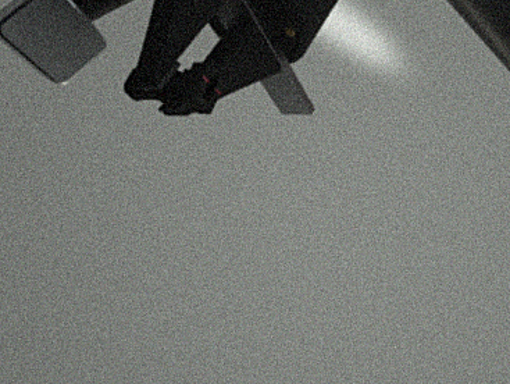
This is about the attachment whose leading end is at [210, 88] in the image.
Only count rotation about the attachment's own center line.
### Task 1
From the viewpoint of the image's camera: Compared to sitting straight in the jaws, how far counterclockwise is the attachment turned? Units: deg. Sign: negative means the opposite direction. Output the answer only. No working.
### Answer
10
